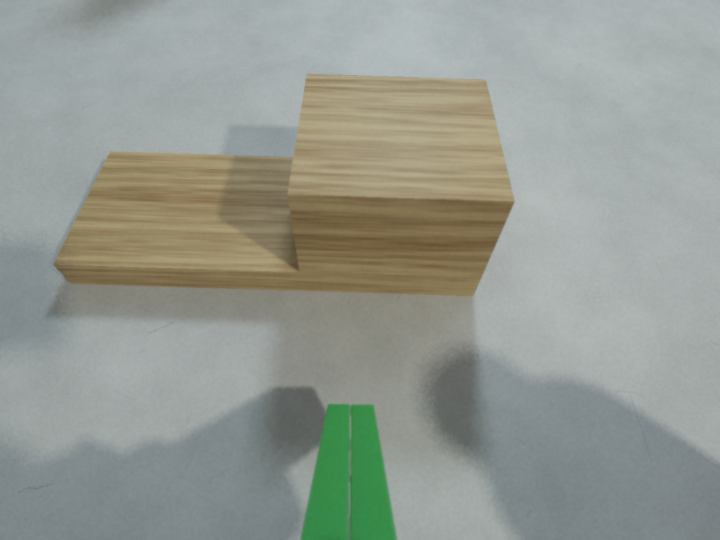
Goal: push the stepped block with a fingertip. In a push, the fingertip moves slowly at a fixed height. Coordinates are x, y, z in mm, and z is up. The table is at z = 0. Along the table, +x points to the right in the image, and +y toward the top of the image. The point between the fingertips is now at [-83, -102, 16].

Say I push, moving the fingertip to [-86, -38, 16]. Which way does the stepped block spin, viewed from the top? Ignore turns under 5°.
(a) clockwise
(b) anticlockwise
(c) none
c

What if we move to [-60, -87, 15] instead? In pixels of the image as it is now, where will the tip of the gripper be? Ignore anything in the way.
[440, 369]
